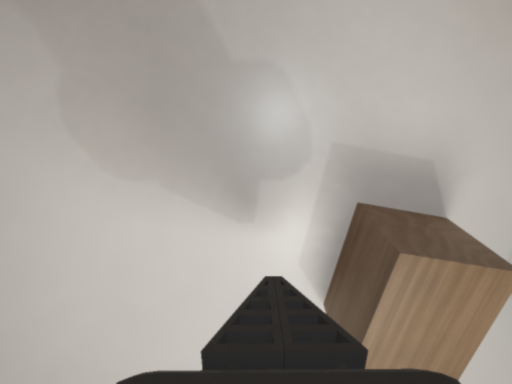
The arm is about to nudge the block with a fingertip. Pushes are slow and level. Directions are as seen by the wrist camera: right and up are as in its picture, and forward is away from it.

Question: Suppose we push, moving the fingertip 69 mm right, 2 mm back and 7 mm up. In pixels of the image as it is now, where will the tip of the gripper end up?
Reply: [405, 274]

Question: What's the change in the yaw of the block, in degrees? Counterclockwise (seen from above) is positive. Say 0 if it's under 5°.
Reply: -23
